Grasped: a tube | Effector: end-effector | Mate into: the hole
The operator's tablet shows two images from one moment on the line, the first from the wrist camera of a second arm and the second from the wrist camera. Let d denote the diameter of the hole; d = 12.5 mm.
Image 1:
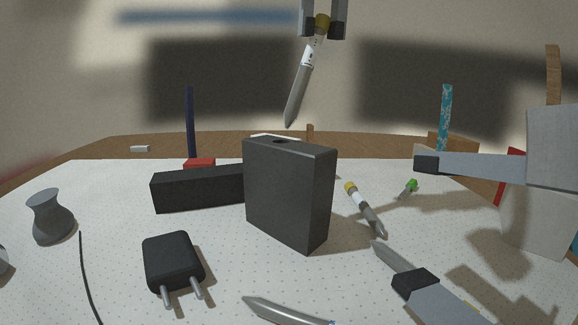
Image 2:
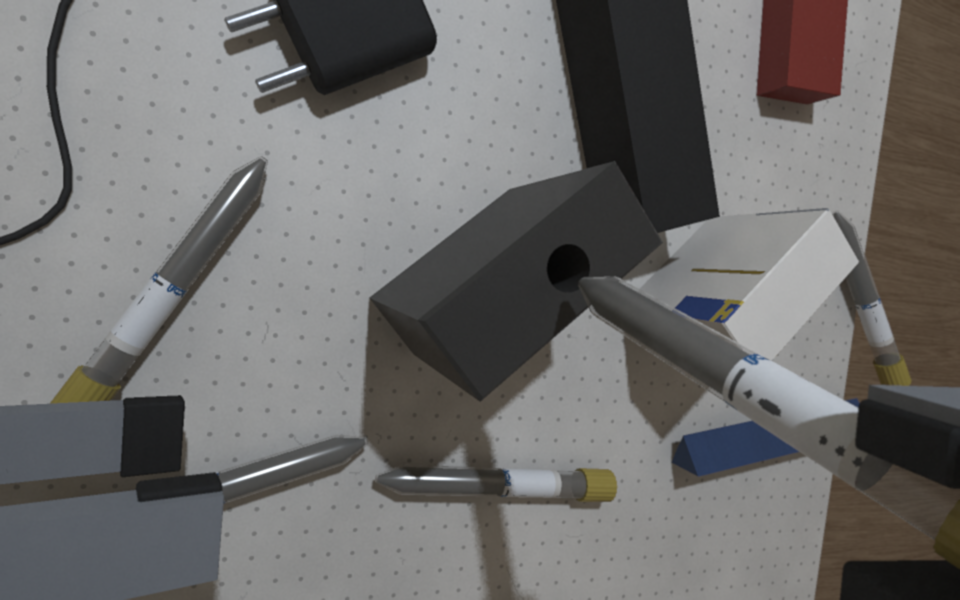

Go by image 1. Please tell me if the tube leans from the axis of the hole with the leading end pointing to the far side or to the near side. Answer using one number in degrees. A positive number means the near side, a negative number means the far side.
12.8

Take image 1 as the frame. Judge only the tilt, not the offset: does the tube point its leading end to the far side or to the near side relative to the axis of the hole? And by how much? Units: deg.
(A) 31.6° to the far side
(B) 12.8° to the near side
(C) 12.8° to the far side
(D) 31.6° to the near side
B

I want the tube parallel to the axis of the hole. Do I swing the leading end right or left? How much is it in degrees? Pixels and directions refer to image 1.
16.6° right

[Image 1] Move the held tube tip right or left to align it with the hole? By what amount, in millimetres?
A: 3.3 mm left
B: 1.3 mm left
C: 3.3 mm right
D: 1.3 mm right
A

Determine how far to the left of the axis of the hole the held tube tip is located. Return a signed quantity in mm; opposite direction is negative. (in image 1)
-3.3
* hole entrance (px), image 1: (281, 141)
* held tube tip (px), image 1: (286, 129)
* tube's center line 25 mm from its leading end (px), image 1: (297, 95)
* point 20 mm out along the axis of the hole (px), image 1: (281, 113)
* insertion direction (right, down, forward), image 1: [-0.02, 0.95, 0.31]
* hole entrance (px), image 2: (568, 268)
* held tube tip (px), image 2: (582, 282)
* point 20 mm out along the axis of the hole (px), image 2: (611, 270)
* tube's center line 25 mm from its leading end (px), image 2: (655, 326)
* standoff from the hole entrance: 8.8 mm
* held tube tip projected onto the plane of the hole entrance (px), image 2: (565, 280)
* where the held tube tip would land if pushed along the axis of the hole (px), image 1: (285, 141)
